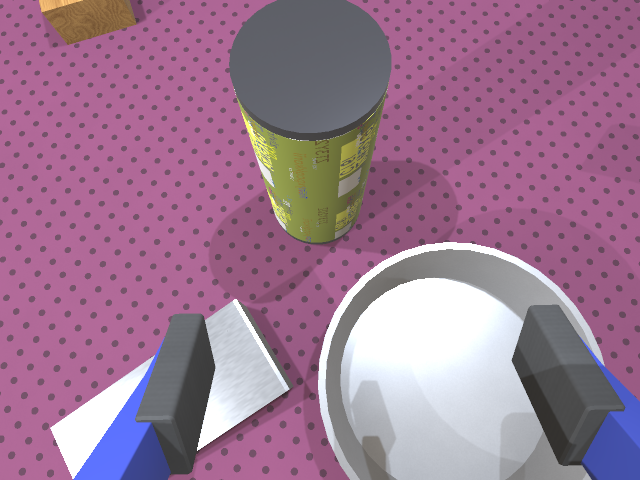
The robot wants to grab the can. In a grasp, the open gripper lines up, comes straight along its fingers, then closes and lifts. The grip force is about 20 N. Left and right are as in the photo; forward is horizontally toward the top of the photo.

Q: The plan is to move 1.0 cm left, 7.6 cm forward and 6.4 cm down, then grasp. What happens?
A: It's held firmly, and lifts cleanly.

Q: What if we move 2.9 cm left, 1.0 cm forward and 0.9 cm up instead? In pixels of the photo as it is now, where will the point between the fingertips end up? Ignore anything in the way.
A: [245, 294]

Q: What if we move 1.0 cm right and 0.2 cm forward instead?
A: [405, 331]

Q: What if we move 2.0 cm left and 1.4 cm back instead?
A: [282, 398]

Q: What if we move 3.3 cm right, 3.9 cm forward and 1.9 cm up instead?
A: [511, 161]

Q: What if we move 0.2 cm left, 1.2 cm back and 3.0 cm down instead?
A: [350, 385]

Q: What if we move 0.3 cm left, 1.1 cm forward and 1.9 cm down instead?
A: [348, 302]

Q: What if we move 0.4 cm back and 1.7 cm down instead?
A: [361, 354]
